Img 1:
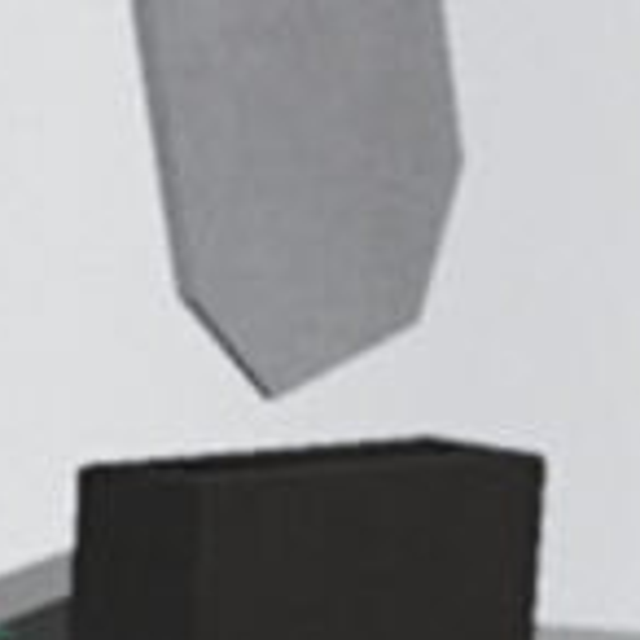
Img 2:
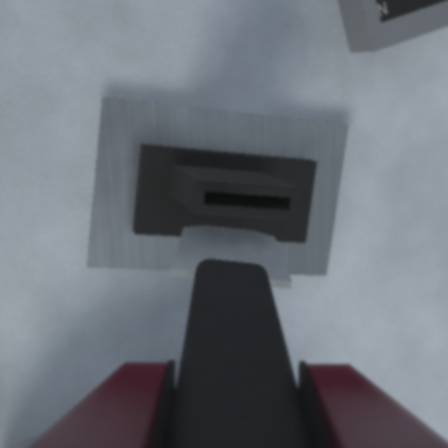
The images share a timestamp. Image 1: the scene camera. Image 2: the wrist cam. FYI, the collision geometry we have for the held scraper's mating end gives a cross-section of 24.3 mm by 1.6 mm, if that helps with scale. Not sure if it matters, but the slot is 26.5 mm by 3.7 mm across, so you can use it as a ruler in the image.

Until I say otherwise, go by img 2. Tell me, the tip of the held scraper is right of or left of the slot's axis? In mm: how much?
left, 8 mm
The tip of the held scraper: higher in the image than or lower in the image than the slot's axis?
lower
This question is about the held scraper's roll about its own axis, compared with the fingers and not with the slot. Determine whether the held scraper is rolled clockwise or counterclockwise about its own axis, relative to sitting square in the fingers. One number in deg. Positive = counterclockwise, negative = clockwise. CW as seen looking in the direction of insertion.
-6
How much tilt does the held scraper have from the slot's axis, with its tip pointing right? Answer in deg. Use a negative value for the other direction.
+17
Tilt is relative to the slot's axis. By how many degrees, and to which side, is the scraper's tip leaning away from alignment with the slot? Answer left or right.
17 degrees, right
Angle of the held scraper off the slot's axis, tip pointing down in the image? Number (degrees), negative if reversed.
+3
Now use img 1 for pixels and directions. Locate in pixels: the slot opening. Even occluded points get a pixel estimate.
[319, 456]
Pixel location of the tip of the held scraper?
[342, 361]
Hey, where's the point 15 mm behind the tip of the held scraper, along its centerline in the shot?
[306, 106]
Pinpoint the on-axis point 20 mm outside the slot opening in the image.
[340, 114]
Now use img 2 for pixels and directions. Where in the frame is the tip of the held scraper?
[228, 229]
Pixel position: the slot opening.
[248, 200]
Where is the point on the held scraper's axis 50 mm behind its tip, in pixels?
[230, 275]
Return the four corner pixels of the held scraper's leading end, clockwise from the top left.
[205, 225], [252, 230], [252, 233], [204, 228]
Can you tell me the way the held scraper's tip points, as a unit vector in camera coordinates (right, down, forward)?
[0.01, -0.14, 0.99]
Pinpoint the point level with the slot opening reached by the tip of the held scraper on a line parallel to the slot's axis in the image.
[221, 224]
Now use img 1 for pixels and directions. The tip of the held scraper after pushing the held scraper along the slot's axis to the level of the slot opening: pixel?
[335, 479]
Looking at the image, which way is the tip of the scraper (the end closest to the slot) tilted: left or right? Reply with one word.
right
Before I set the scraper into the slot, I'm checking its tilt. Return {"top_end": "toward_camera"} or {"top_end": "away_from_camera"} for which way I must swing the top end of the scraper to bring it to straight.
{"top_end": "away_from_camera"}
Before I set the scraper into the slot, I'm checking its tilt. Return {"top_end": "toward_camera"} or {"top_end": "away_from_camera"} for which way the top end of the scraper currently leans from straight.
{"top_end": "toward_camera"}
